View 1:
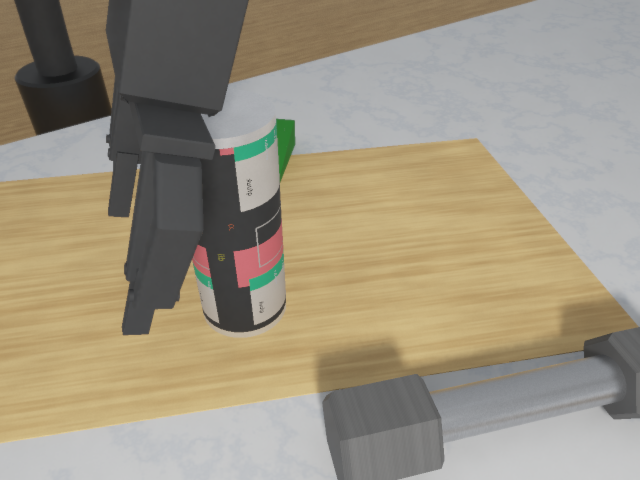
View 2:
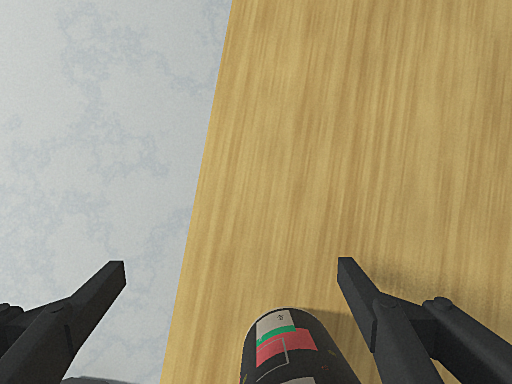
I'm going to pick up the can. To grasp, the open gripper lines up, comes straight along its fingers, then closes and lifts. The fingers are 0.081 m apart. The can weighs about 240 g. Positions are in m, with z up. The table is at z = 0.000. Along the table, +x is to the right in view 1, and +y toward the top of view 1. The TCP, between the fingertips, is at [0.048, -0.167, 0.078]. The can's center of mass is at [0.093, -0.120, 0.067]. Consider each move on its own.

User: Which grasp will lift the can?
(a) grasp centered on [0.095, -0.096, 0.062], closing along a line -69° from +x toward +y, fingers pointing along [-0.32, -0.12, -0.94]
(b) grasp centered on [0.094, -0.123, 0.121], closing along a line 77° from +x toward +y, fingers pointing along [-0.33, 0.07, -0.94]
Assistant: (b)

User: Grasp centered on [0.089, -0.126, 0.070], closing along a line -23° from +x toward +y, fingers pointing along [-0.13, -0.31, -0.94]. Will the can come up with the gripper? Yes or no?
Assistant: Yes

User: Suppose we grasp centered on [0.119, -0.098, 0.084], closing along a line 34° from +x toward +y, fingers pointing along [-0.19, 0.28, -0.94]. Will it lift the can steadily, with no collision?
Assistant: No.
